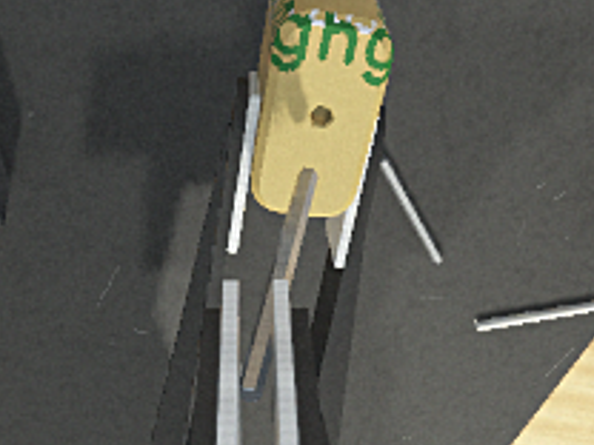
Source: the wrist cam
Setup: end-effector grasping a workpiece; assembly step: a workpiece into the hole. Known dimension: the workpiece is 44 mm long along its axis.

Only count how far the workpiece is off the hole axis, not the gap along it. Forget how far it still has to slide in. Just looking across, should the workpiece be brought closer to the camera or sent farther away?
closer
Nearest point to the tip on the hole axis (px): (323, 129)
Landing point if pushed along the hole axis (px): (307, 160)
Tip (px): (308, 174)

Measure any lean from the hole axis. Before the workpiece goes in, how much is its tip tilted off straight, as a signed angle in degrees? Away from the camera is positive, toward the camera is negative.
-9°

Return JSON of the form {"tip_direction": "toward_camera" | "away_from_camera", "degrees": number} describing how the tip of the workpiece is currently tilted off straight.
{"tip_direction": "toward_camera", "degrees": 9}
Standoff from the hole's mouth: 5 mm

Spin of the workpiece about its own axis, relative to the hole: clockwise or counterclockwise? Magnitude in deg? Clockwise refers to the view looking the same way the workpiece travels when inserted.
Hard to tell from this view: probably between 3° clockwise and 32° counterclockwise. A closer look or another angle would help.
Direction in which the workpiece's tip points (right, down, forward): [0.21, -0.74, 0.64]
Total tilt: 16°
